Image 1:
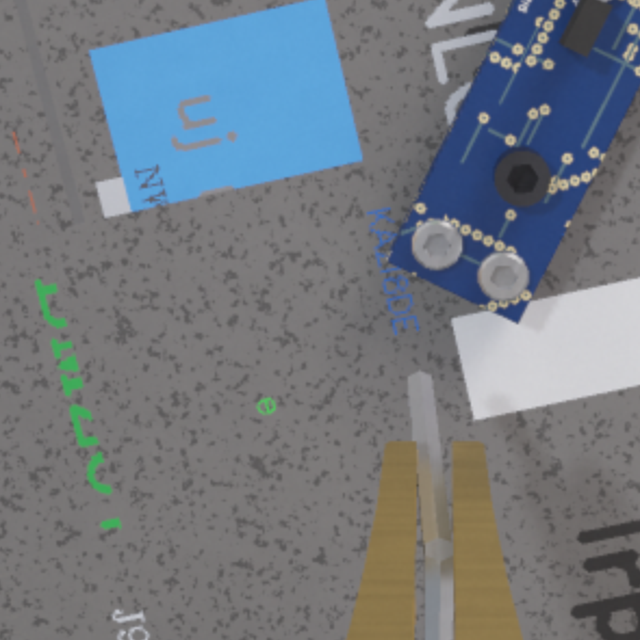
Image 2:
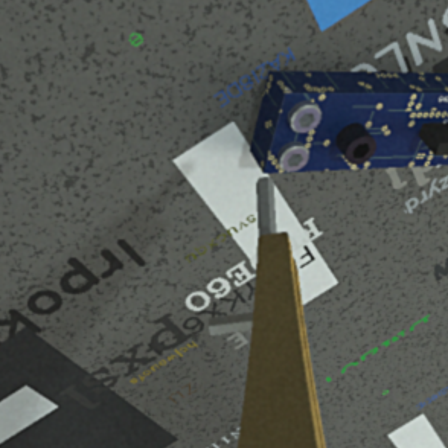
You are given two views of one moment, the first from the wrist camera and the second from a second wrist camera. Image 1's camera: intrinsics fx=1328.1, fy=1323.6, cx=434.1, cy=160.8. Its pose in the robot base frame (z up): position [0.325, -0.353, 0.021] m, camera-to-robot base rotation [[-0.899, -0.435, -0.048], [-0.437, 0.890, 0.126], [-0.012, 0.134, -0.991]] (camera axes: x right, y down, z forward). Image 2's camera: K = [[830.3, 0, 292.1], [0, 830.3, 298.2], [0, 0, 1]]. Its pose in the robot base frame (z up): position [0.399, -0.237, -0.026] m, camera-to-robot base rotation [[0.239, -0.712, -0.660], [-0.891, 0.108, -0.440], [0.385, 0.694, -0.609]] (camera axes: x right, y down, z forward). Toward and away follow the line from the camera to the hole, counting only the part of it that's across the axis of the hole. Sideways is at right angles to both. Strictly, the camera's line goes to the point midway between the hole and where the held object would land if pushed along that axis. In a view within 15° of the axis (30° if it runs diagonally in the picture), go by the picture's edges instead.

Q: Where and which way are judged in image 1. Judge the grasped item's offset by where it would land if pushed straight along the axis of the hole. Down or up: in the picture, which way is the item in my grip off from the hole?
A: down

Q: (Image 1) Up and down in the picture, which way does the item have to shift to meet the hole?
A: Up

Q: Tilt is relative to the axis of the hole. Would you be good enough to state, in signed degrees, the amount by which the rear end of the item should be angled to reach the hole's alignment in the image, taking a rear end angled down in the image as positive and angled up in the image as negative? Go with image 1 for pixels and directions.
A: -20°

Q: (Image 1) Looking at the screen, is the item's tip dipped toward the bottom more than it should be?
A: No
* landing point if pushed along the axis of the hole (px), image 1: (421, 357)
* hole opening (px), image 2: (361, 150)
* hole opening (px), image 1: (522, 178)
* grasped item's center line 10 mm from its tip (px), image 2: (266, 221)

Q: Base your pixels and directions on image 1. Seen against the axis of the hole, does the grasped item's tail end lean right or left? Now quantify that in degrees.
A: right, 5 degrees

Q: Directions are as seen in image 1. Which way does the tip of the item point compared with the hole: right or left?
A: Left
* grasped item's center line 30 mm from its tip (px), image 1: (438, 552)
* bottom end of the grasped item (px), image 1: (419, 380)
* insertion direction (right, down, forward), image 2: [-0.38, -0.69, 0.61]
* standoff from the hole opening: 10.7 mm
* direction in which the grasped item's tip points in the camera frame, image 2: [-0.06, -0.84, 0.54]
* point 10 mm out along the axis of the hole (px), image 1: (526, 190)
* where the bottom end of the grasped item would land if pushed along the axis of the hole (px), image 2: (245, 149)
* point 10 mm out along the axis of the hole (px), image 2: (381, 178)
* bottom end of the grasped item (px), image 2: (264, 181)

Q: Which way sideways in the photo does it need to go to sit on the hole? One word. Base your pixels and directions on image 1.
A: right

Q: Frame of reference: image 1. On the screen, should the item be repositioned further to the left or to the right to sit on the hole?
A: It should be repositioned further to the right.

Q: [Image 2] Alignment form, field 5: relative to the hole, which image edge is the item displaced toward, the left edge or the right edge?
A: Left edge

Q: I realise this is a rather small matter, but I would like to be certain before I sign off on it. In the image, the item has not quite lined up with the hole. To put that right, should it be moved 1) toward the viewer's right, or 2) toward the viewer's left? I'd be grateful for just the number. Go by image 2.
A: 1
